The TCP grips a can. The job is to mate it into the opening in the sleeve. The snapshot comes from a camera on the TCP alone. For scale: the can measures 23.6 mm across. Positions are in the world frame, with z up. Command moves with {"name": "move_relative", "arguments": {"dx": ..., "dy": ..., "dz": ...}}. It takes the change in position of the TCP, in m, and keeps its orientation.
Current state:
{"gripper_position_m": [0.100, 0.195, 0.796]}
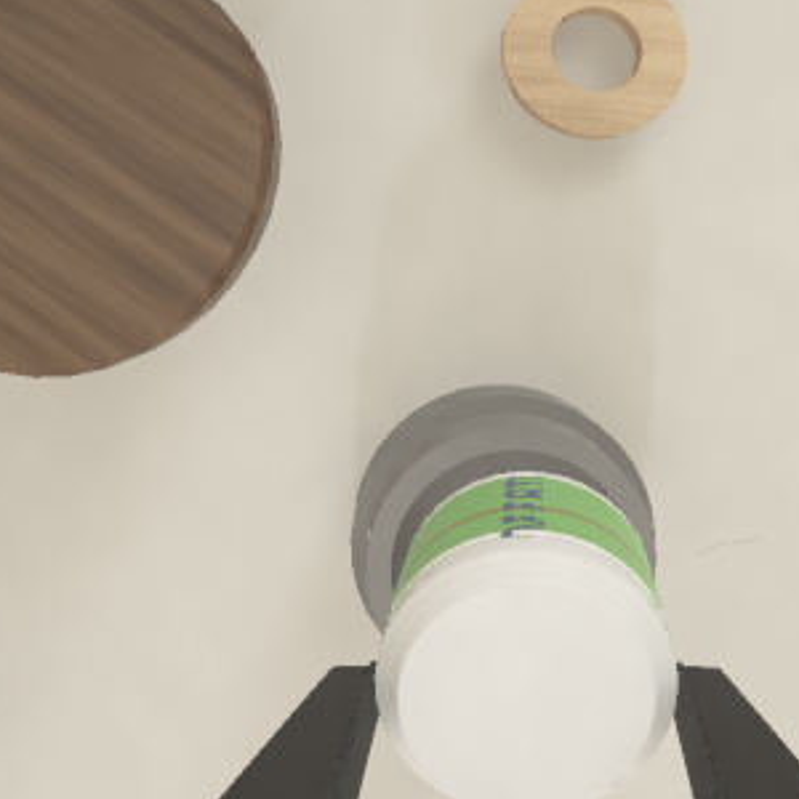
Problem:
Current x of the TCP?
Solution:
0.100 m
